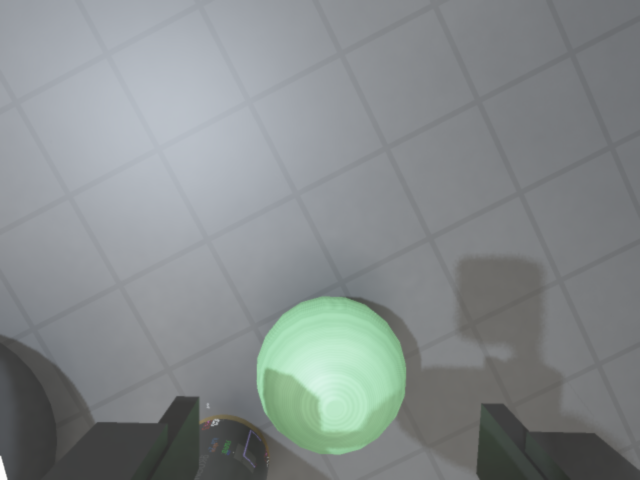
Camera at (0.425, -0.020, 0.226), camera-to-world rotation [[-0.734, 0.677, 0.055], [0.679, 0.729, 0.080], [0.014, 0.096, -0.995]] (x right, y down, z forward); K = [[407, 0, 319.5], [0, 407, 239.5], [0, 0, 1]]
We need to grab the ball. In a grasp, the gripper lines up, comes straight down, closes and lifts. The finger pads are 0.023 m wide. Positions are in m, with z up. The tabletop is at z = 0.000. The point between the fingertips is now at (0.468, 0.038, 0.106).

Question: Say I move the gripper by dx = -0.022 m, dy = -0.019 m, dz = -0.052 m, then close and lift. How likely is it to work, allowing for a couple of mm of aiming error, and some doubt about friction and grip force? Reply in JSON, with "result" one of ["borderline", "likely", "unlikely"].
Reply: {"result": "unlikely"}

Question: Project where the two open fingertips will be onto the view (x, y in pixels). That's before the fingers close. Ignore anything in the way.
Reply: (239, 297) and (439, 303)

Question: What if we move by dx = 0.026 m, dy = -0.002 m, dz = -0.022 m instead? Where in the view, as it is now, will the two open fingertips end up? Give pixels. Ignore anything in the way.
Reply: (163, 438) and (397, 443)

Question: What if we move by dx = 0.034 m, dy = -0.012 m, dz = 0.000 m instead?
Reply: (95, 472) and (370, 478)

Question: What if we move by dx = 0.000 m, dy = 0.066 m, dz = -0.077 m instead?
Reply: (332, 434) and (500, 438)
